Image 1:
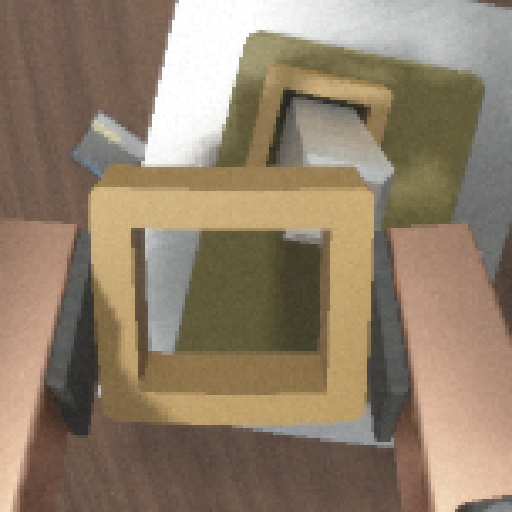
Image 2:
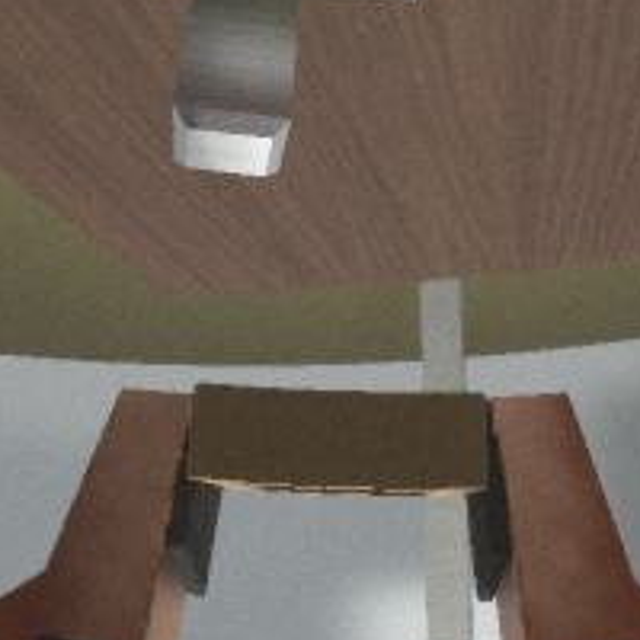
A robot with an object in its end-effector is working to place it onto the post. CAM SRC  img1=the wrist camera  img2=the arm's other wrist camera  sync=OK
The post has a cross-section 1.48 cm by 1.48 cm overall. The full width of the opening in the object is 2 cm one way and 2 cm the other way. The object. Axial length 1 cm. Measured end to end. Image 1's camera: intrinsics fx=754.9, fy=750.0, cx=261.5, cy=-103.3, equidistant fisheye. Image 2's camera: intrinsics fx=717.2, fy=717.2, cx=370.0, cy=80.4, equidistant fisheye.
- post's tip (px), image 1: [341, 209]
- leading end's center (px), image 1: [233, 281]
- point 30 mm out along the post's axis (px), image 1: [366, 283]
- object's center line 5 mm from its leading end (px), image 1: [232, 298]
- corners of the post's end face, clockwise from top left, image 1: [315, 171], [382, 183], [366, 245], [300, 234]
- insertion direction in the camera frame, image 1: [0.00, 0.10, 0.99]
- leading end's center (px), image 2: [343, 410]
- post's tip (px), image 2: [227, 153]
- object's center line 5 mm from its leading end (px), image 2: [342, 453]
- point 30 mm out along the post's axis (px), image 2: [206, 382]
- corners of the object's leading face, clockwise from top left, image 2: [191, 380], [488, 390], [455, 426], [240, 420]
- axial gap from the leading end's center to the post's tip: 3.25 cm
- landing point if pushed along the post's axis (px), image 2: [347, 160]
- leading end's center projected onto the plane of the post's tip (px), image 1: [240, 200]
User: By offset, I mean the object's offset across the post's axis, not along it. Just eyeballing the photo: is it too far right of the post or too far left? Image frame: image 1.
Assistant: It's too far left.
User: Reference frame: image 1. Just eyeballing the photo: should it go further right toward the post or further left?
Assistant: It should go further right.
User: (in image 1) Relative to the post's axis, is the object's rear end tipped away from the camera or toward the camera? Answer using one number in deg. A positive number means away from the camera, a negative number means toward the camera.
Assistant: 0.4
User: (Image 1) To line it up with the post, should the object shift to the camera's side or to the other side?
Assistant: the other side
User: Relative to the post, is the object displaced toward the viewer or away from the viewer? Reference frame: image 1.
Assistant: Toward the viewer
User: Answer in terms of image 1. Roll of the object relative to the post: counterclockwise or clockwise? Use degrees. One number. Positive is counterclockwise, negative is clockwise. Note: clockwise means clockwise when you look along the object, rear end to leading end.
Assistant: 12.4
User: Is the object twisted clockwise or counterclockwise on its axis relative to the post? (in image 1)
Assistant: counterclockwise
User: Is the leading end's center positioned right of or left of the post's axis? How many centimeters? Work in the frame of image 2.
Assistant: right, 1.58 cm
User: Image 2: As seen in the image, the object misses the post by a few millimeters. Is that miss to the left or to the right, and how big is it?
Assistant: To the right, 15.8 mm
